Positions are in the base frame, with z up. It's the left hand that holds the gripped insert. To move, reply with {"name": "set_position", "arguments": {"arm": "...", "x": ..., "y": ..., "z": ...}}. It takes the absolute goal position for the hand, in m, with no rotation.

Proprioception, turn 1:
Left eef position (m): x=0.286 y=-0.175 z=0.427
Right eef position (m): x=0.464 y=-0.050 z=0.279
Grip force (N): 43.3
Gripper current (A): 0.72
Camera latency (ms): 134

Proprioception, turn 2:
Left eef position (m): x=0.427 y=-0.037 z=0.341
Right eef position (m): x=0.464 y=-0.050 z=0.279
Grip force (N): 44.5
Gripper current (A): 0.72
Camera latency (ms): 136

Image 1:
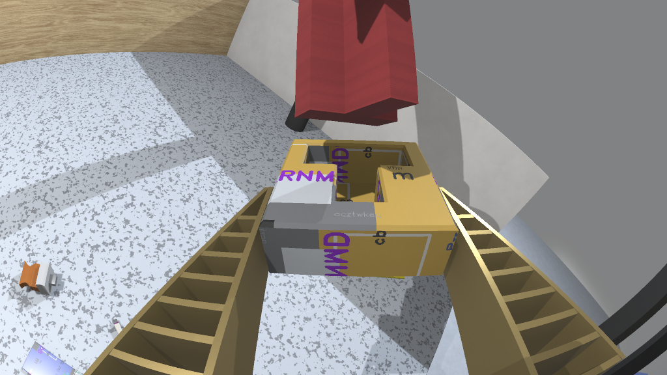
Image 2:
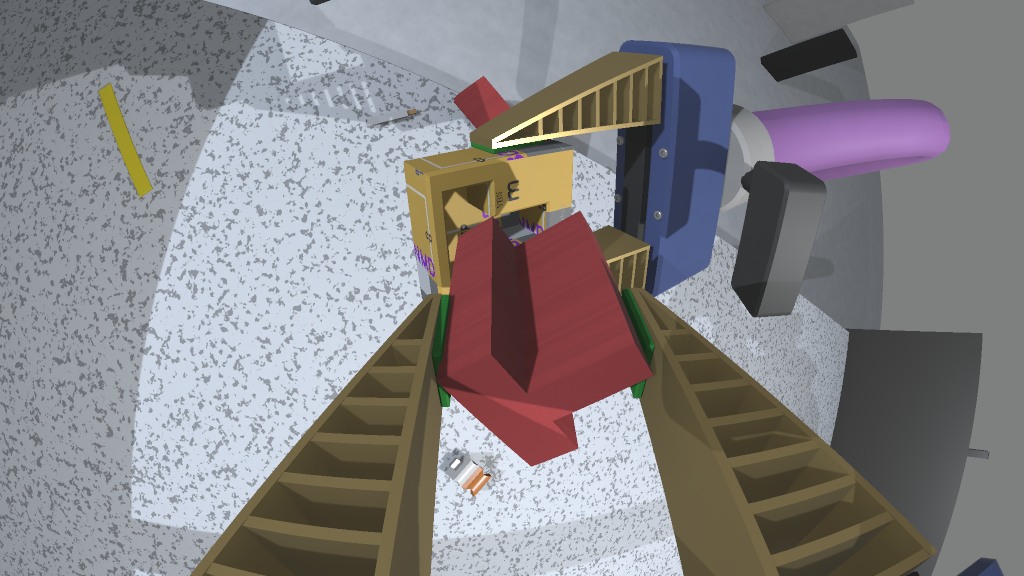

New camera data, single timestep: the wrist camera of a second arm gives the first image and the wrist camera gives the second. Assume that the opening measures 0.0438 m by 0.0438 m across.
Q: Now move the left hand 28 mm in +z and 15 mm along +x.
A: {"name": "set_position", "arguments": {"arm": "left", "x": 0.442, "y": -0.037, "z": 0.369}}
